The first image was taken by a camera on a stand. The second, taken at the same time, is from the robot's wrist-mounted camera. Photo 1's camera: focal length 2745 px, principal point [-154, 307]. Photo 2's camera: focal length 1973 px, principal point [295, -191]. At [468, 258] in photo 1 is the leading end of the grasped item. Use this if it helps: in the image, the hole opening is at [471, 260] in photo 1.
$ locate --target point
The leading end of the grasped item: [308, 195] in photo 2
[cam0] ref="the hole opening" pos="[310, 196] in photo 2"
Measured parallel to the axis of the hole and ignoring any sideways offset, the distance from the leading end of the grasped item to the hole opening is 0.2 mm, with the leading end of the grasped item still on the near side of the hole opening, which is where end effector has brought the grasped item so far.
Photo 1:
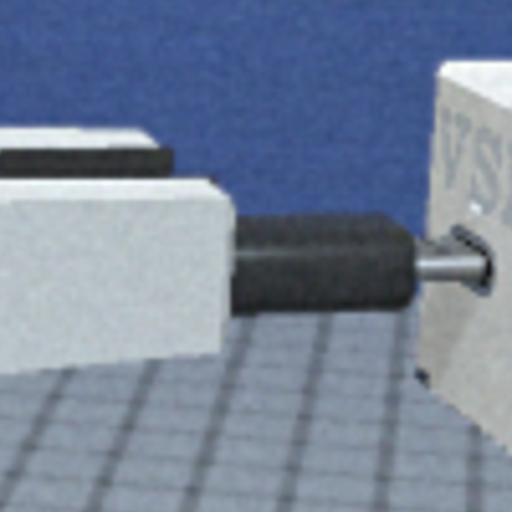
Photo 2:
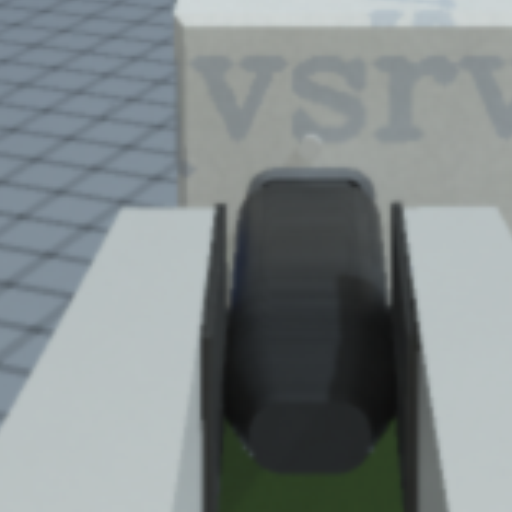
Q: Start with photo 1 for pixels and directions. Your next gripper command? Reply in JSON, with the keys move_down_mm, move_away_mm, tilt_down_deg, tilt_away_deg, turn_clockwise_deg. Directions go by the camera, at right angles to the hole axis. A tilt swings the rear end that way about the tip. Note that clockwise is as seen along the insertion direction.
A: {"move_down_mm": 0.2, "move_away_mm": -0.1, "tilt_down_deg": 0, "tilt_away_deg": 0, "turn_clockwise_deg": 0}

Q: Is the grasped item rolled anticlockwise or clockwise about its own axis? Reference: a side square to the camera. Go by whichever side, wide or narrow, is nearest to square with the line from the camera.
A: clockwise

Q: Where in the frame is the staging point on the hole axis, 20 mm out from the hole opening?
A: [257, 267]

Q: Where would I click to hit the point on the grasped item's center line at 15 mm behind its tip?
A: [309, 263]

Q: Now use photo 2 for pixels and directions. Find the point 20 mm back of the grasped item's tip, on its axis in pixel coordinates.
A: [309, 292]

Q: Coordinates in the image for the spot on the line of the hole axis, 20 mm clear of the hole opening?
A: [311, 293]

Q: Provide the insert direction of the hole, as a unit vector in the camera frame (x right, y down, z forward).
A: [0.00, -0.17, 0.99]

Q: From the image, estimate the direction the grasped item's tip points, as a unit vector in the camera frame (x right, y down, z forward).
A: [0.00, -0.17, 0.99]

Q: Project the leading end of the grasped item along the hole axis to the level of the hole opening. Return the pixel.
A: [308, 194]

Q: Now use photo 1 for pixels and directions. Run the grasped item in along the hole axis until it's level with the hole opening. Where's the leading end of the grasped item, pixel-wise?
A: [470, 258]
